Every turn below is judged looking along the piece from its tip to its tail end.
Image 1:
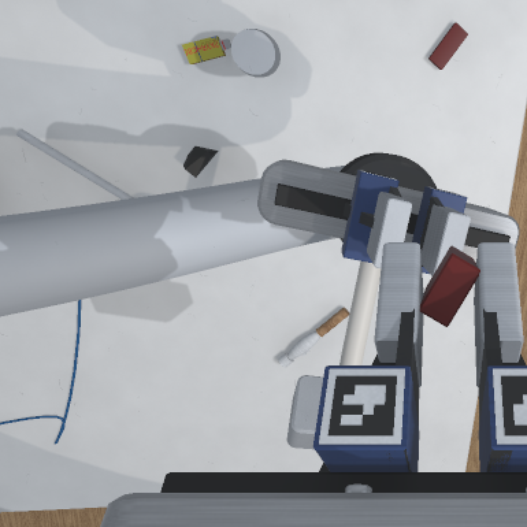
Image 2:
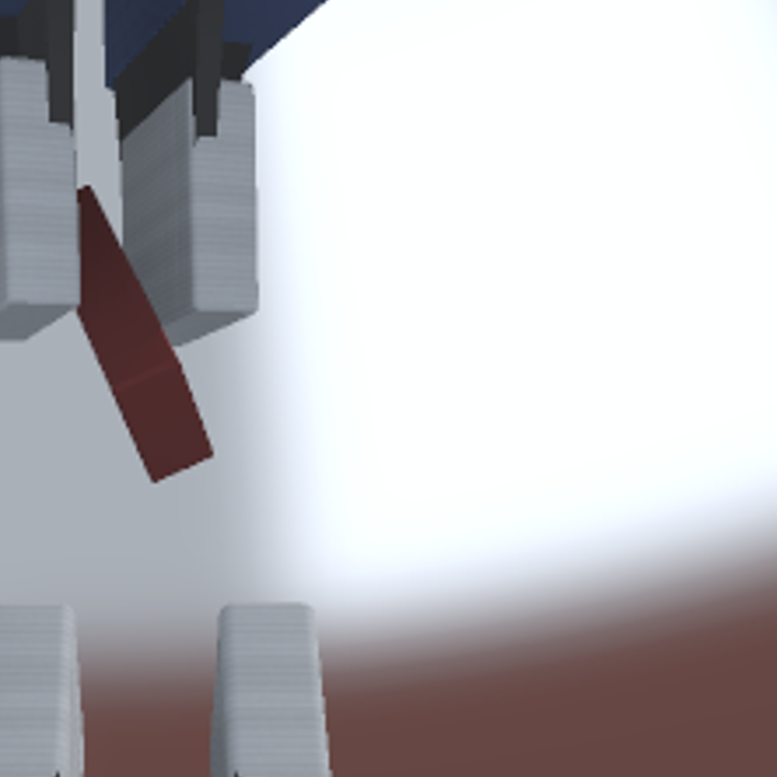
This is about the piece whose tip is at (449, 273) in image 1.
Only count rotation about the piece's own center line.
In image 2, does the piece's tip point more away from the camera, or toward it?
toward
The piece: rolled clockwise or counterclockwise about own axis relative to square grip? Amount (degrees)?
counterclockwise, 31 deg
